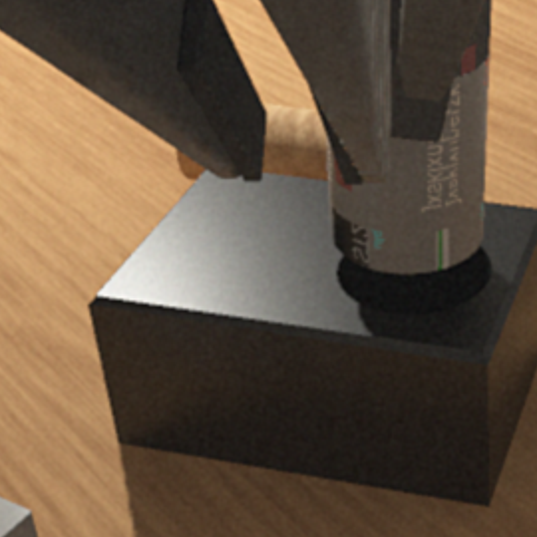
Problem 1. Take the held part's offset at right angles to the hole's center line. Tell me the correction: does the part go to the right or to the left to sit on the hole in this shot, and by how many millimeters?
To the right, 1 millimeter

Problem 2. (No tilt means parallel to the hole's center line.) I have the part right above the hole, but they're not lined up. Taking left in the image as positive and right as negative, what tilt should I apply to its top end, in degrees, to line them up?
2°

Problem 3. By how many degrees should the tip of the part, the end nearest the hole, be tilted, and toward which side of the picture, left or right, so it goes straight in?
2° to the right
